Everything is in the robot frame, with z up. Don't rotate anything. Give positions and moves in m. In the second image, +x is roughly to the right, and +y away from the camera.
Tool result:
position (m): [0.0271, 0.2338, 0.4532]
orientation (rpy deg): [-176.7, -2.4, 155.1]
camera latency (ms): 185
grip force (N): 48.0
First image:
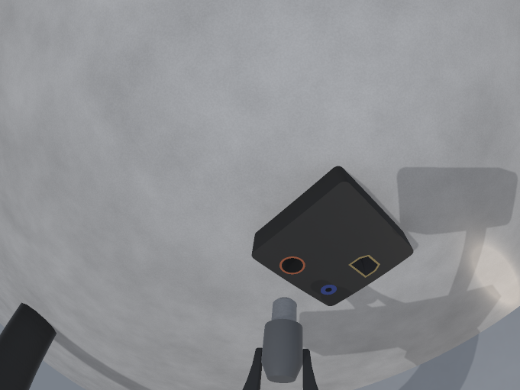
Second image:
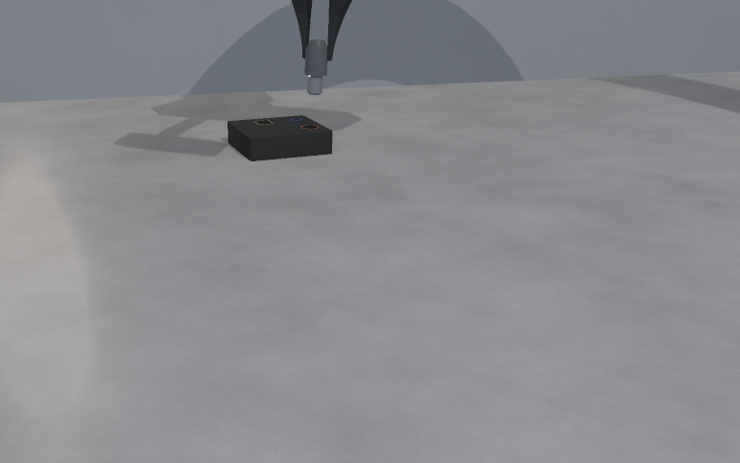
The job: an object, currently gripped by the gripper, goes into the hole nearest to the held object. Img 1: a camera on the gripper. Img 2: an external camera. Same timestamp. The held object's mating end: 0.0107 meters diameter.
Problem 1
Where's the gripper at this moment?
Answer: [0.0271, 0.2338, 0.4532]
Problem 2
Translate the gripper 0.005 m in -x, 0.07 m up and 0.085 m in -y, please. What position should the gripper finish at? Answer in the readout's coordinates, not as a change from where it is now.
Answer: [0.0221, 0.1488, 0.5232]
